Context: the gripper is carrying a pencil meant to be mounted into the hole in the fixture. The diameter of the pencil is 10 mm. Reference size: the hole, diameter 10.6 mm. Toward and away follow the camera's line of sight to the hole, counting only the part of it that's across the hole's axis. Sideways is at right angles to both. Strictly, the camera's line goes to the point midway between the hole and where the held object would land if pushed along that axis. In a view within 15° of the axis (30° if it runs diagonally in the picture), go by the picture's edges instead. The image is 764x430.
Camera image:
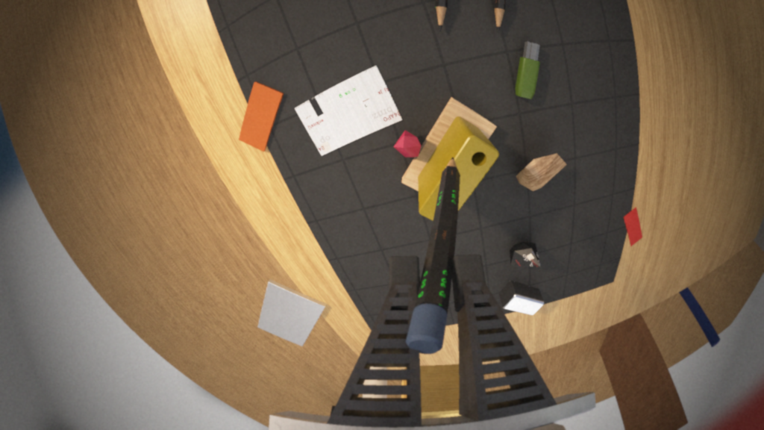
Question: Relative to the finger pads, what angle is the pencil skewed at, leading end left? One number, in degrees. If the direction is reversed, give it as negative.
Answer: -14
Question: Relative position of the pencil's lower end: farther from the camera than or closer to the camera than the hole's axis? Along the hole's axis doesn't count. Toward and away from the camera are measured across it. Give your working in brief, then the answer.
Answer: Leading end at (452, 157), hole at (479, 159)
Gap along the axis ≈ 17.0 mm
Pushed straight in, it lands at (449, 148)
Its miss has a component of 22.2 px closer to the camera
Scale that way ≈ 1.38 px/mm
Offset = 22.2 / 1.38 = 16.1 mm
Answer: closer
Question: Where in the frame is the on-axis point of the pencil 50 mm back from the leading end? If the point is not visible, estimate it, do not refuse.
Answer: (447, 201)
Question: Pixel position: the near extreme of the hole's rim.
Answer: (476, 152)
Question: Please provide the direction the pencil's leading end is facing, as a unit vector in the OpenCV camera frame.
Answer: [0.26, -0.57, 0.78]
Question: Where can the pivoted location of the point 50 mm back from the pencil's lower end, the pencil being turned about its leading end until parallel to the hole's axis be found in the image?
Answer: (466, 197)
